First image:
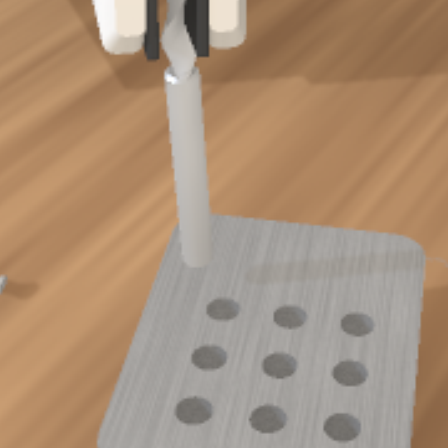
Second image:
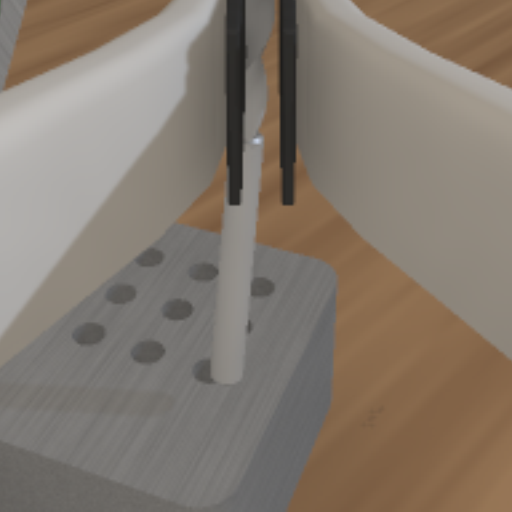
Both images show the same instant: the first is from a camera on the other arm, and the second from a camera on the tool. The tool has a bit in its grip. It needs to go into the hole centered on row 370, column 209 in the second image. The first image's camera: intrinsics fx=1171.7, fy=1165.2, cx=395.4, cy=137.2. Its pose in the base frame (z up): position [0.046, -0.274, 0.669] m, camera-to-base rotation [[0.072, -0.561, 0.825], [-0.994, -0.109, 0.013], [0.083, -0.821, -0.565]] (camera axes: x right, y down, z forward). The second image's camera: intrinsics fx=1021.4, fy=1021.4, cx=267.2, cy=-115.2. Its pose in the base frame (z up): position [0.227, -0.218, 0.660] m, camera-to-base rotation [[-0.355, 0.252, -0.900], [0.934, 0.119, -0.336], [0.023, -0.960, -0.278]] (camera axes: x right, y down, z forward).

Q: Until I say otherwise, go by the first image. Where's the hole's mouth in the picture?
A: [223, 309]
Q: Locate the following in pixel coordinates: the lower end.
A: [198, 258]
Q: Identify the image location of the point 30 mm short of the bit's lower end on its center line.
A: [179, 45]
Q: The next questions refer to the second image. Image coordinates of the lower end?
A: [226, 376]
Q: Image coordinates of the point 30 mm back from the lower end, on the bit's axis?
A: [249, 104]
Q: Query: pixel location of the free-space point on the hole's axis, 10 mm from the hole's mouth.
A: [210, 293]
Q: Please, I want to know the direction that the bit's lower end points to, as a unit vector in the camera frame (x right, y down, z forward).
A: [-0.08, 0.98, 0.18]
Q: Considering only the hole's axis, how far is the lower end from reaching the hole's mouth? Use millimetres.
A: 3.7 mm
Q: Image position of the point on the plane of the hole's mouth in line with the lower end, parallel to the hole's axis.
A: [225, 405]
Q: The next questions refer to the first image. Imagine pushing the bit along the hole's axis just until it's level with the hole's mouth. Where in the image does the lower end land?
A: [198, 282]
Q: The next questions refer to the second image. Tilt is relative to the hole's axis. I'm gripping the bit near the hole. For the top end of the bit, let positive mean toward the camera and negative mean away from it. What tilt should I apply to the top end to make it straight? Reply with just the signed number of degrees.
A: 6
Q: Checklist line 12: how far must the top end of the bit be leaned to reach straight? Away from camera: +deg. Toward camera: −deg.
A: -6°
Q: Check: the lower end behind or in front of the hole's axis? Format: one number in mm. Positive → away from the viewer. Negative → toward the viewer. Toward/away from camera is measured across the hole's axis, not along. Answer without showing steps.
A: -5.0
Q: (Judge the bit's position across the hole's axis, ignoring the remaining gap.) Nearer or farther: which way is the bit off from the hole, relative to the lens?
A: Nearer
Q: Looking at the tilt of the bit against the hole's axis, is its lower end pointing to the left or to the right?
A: Left
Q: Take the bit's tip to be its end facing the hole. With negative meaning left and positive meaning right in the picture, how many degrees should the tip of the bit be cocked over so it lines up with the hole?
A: 4°
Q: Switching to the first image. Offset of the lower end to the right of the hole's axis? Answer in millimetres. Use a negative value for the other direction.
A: -2.7
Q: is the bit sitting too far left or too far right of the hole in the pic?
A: too far left
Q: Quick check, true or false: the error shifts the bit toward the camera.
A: False
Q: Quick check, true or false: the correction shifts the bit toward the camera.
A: True
